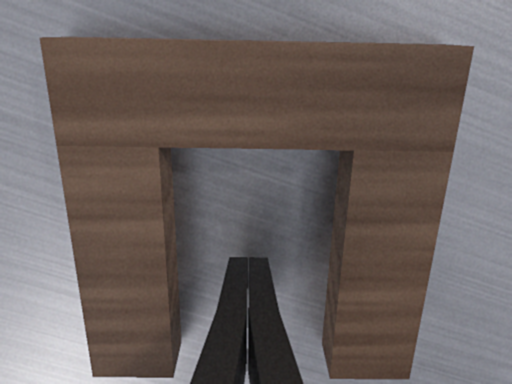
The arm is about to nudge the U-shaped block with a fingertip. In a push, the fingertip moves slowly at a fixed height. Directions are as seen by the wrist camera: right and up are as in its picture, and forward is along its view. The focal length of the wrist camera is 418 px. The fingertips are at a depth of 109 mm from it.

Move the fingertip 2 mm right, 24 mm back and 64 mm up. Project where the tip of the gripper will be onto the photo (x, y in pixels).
[256, 1]

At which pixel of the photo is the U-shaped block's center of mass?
[255, 200]

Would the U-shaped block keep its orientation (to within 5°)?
Yes
